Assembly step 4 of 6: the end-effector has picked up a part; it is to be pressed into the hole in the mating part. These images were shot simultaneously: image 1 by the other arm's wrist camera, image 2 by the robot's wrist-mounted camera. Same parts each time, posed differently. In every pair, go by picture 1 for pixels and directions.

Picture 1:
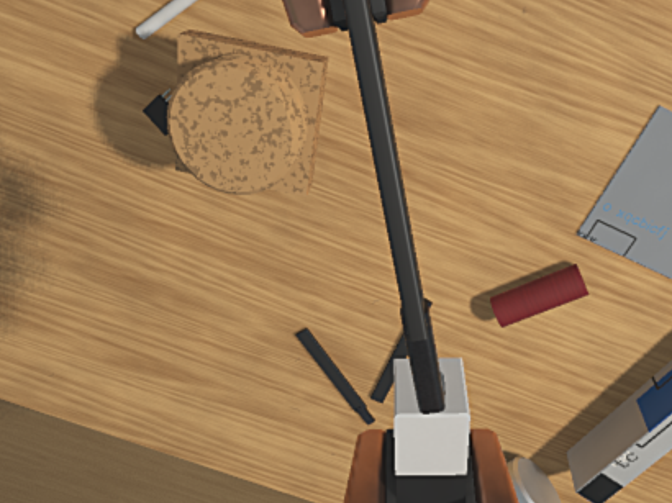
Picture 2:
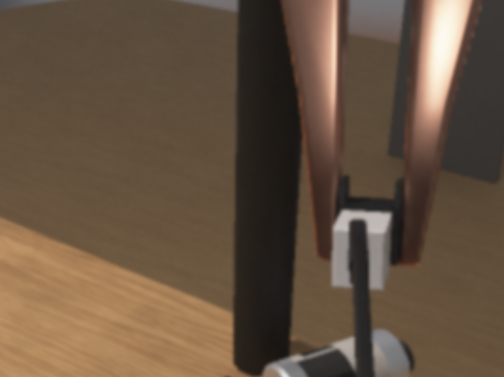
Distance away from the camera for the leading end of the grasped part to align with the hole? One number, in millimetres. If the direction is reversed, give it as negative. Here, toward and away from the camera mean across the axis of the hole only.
7.5

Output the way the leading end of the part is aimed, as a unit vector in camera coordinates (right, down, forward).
[0.19, 0.91, 0.37]

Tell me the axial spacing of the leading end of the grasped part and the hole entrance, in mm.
3.2

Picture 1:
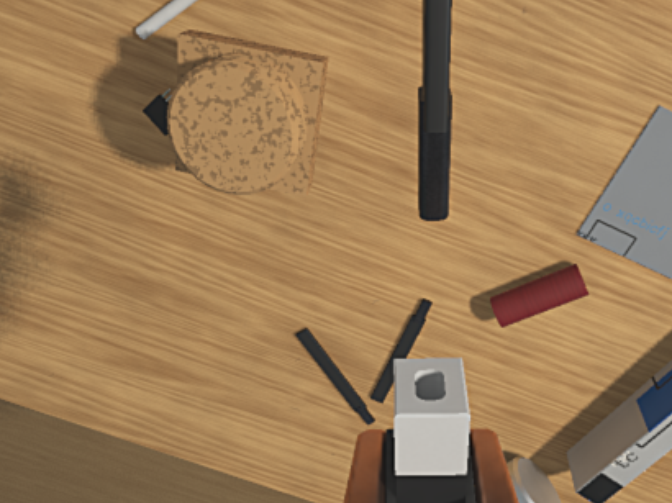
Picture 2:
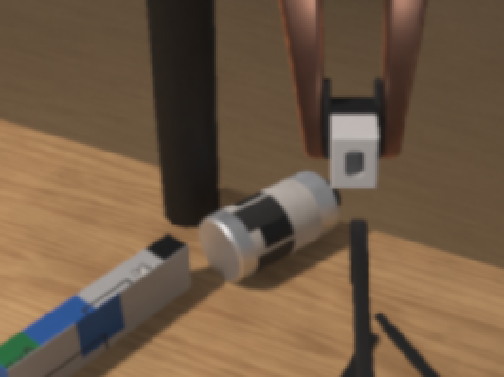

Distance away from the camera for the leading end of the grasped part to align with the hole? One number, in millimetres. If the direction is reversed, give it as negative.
0.0

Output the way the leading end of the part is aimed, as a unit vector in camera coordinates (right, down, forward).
[0.03, 0.81, 0.59]

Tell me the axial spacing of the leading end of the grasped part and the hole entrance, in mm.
29.3

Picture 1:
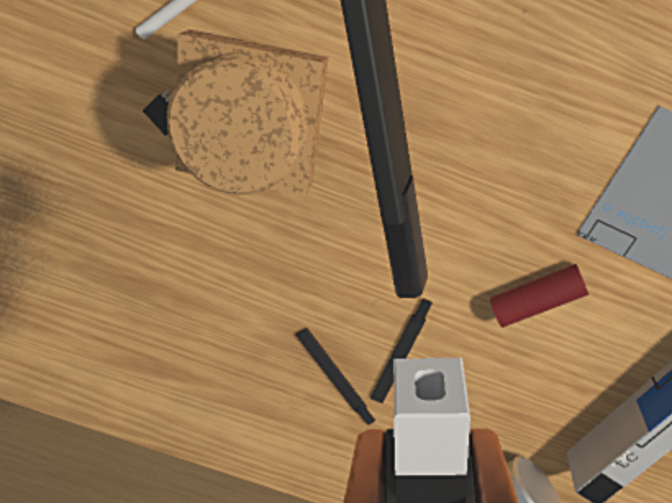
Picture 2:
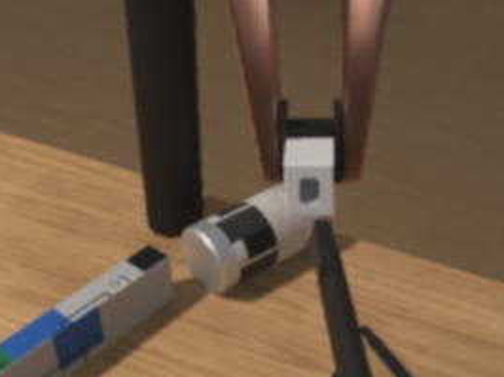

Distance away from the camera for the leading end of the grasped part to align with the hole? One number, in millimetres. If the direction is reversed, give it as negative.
1.4

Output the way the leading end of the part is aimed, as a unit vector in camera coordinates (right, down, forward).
[0.17, 0.80, 0.57]

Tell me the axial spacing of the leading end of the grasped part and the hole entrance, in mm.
18.8

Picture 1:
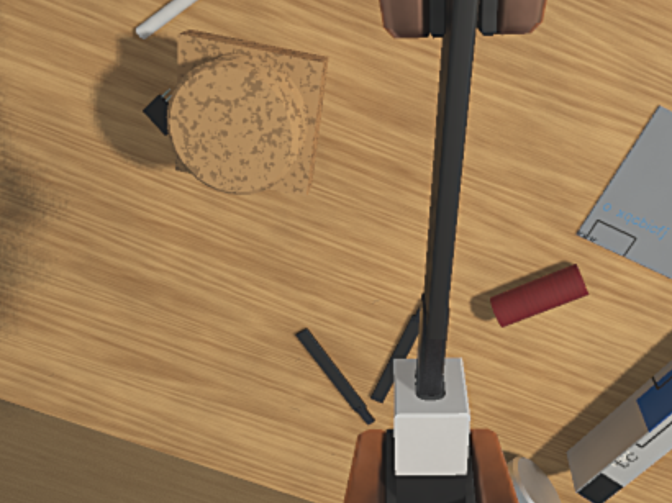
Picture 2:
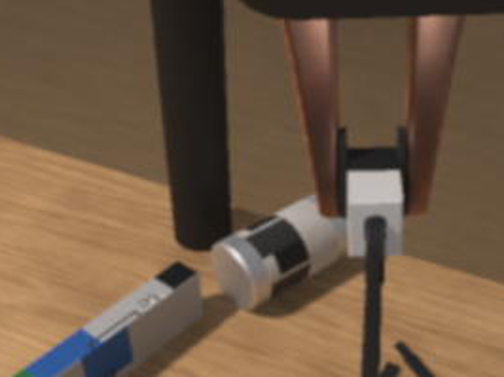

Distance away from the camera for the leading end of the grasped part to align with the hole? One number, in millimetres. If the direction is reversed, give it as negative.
-0.1

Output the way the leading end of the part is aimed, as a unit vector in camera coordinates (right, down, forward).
[-0.02, 0.81, 0.59]

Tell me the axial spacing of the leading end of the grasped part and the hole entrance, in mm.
0.2

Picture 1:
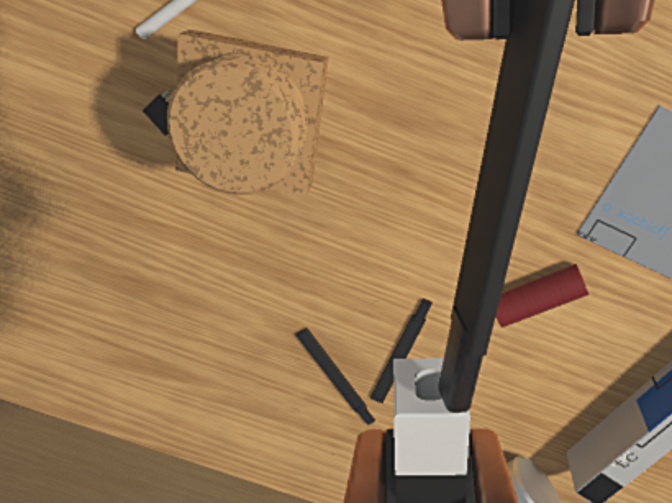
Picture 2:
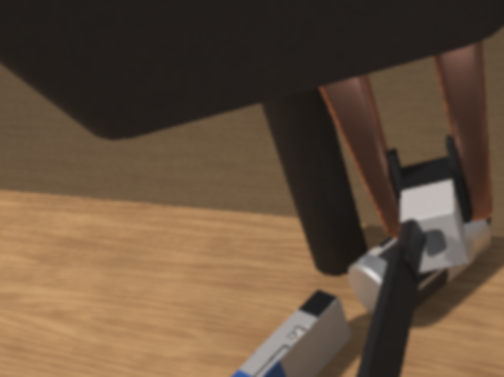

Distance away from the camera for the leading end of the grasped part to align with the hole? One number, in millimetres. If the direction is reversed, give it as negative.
4.8

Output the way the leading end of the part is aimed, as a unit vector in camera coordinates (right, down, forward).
[-0.09, 0.79, 0.61]

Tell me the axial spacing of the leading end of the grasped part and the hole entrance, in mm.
1.9
